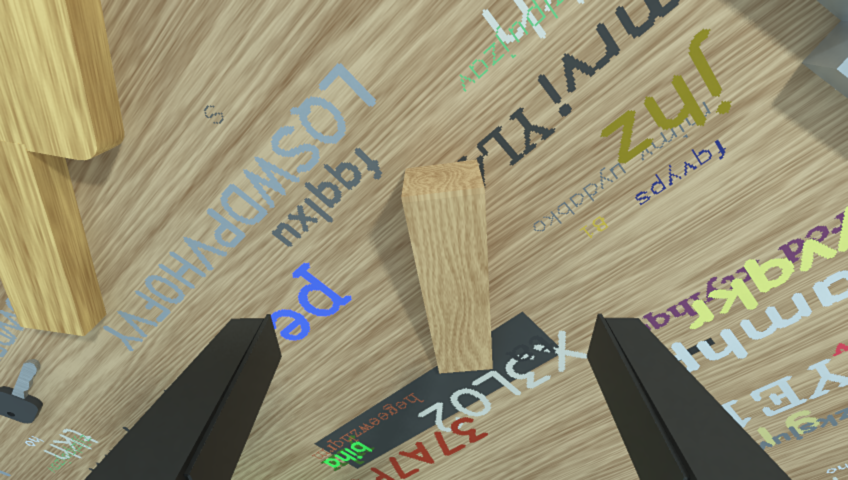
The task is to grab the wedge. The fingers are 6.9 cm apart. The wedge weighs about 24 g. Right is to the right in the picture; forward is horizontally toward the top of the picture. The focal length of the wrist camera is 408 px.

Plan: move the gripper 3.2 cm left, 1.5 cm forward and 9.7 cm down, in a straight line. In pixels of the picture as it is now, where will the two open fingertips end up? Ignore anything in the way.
(269, 138) and (439, 136)

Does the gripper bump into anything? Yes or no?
Yes

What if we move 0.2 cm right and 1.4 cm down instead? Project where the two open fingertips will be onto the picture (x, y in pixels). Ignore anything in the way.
(304, 295) and (582, 294)

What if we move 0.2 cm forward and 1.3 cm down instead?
(292, 290) and (575, 289)

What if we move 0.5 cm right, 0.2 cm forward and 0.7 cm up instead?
(286, 352) and (628, 352)

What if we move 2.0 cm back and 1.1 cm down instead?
(303, 362) and (562, 362)

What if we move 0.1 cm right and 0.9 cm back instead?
(290, 364) and (589, 364)

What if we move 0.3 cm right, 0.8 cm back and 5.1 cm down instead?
(339, 245) and (544, 244)
